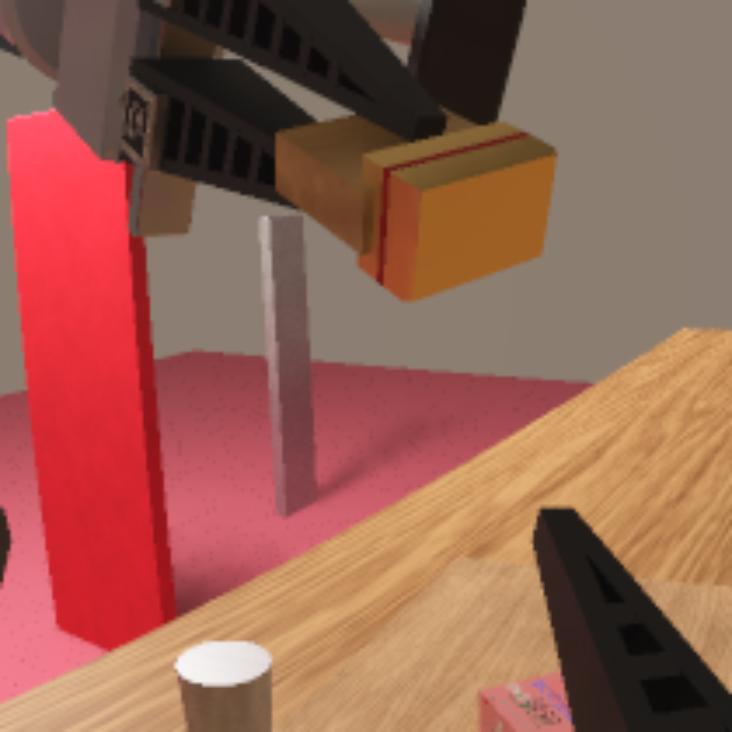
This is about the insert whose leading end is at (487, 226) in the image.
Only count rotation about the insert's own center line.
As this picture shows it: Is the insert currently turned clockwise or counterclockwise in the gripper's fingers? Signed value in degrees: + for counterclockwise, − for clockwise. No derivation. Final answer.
11

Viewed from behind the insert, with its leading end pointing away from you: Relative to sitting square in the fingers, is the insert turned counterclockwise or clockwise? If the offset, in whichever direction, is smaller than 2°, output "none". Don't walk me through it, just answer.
clockwise

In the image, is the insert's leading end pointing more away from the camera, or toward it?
toward

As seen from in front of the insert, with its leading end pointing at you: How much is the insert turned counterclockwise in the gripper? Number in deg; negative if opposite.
11
